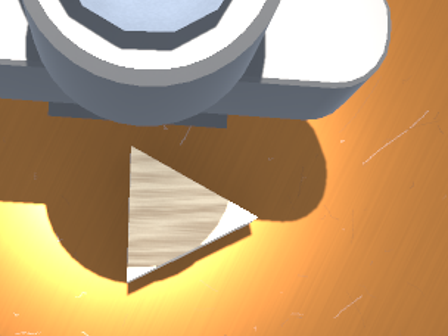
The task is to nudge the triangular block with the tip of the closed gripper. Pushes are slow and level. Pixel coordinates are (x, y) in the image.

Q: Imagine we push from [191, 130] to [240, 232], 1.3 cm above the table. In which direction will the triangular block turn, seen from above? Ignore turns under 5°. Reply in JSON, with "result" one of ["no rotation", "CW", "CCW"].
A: {"result": "CW"}
